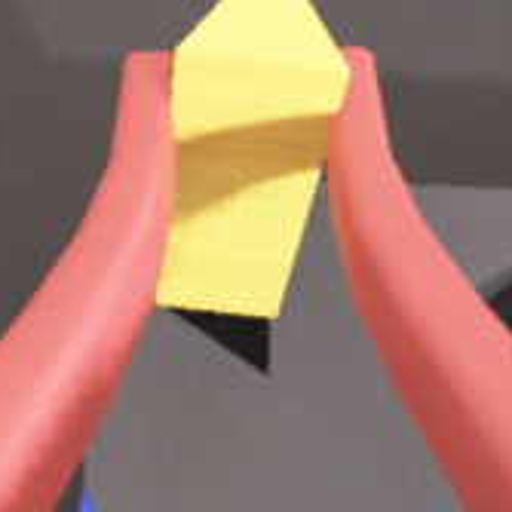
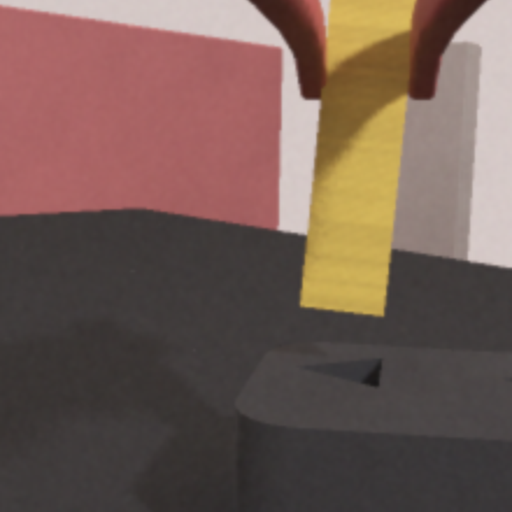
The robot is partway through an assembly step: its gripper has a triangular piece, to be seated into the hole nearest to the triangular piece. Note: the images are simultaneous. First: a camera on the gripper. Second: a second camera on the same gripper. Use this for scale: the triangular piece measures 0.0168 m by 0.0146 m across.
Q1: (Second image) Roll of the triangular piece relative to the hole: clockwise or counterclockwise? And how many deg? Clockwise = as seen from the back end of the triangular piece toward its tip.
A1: Counterclockwise, 27°

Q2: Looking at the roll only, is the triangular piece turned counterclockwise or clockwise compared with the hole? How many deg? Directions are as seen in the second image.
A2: Counterclockwise, 27°

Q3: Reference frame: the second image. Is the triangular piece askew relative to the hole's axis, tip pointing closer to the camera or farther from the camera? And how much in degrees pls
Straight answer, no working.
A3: Closer, 4°

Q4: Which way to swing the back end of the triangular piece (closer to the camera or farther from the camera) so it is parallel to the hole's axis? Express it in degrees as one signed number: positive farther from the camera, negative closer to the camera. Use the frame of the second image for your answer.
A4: -4
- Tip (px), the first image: [219, 276]
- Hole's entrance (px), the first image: [231, 303]
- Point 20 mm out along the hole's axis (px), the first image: [234, 258]
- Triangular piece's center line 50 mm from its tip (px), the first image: [253, 91]
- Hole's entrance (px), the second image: [352, 370]
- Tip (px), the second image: [344, 307]
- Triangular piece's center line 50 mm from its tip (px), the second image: [370, 60]
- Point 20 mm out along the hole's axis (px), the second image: [356, 276]
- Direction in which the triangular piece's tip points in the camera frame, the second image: [-0.10, 0.99, 0.10]
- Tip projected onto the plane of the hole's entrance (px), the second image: [342, 370]
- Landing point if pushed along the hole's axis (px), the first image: [218, 305]

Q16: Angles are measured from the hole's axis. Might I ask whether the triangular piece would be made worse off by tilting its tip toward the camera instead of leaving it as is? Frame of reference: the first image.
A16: Yes
